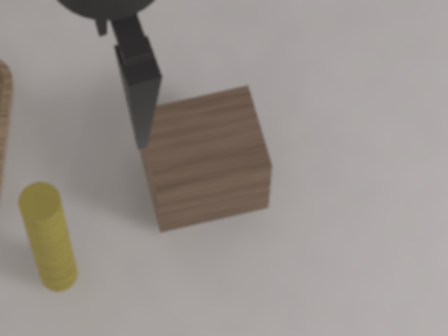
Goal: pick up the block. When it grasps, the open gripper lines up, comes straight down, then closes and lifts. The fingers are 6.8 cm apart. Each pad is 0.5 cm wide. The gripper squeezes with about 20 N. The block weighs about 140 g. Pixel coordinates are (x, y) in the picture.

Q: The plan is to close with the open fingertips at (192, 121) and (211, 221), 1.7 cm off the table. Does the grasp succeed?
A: Yes
